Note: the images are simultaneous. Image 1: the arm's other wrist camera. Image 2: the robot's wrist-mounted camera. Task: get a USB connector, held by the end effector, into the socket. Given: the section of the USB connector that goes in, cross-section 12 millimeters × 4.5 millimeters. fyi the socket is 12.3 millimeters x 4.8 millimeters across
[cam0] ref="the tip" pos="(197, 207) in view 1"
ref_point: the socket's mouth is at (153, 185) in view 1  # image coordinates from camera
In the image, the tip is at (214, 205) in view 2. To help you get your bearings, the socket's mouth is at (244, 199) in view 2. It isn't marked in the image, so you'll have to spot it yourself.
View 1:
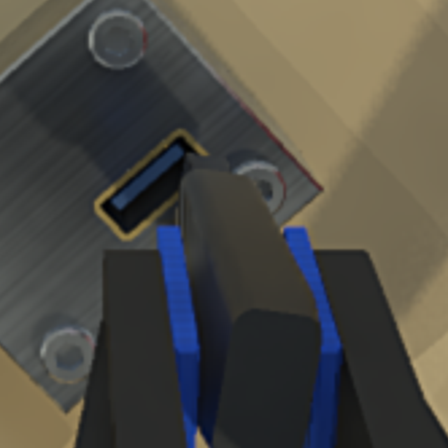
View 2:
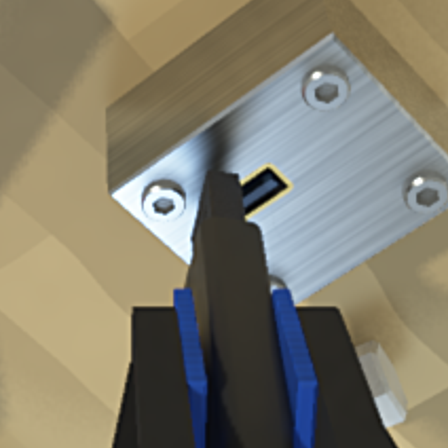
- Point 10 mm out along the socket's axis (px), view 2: (251, 245)
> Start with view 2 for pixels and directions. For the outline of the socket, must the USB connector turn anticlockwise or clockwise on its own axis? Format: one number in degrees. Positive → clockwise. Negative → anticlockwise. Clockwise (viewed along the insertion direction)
39.2
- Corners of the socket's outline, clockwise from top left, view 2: (199, 213), (268, 165), (289, 186), (220, 232)
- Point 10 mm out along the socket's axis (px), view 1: (160, 210)
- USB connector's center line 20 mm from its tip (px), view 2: (225, 303)
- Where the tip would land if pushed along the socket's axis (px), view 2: (212, 190)
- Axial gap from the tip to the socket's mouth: 3.4 mm
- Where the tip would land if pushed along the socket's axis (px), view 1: (194, 199)
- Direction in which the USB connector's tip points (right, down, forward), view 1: [-0.01, -0.13, 0.99]
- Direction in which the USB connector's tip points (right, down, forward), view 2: [0.01, -0.51, 0.86]
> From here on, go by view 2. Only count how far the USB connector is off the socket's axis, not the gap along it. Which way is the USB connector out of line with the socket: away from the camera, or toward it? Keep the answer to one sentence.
It is out of line toward the camera.
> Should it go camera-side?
No.
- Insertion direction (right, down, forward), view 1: [-0.01, -0.12, 0.99]
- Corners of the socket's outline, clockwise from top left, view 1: (98, 205), (180, 133), (209, 164), (126, 236)
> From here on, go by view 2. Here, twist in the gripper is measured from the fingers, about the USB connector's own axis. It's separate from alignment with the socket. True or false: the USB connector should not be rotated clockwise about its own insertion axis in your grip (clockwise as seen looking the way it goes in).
True
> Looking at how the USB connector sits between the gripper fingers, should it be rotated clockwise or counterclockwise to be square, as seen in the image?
Counterclockwise
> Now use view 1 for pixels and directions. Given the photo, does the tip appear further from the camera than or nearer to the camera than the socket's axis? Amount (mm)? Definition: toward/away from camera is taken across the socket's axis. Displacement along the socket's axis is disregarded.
Further, 2.9 mm
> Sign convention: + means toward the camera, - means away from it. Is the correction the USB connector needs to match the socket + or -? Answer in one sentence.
The correction is +.
